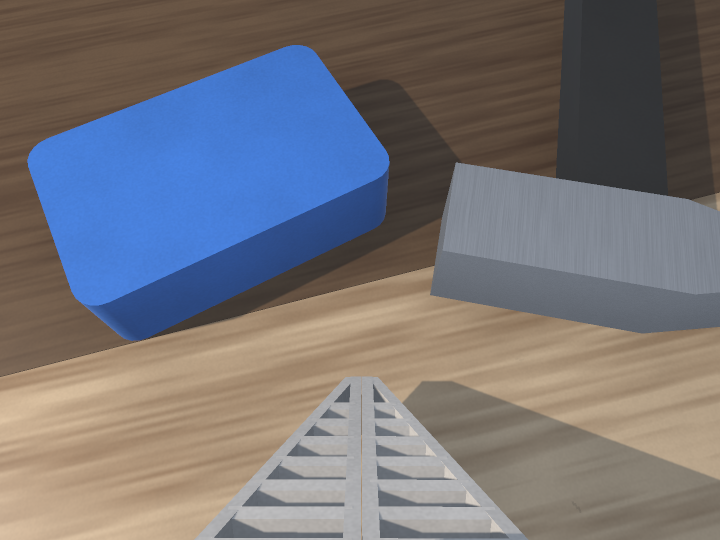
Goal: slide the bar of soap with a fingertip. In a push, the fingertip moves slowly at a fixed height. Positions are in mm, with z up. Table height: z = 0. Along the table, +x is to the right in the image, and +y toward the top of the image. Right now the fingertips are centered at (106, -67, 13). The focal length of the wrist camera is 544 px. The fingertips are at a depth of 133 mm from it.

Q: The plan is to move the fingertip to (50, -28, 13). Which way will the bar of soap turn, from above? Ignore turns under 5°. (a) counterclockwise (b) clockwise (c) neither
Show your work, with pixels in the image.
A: The push goes from (361, 403) to (157, 261).
In the image, it goes mostly left.
The center of mass is at (219, 185).
The push's line passes below the center of mass.
Pushing left, below the center of mass, turns it clockwise.
Answer: b
